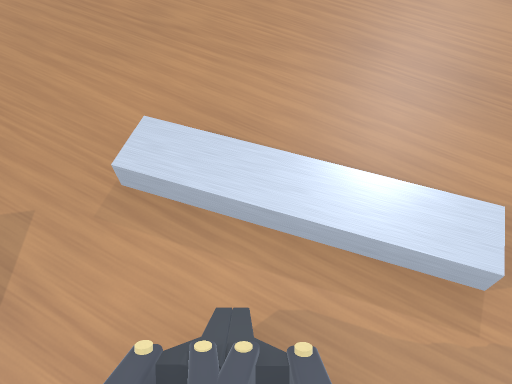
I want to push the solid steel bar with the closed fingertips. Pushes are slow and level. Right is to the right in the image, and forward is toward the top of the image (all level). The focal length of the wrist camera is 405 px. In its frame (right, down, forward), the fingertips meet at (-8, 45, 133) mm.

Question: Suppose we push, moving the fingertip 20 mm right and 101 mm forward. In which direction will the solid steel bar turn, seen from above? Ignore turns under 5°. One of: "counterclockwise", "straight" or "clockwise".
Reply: clockwise
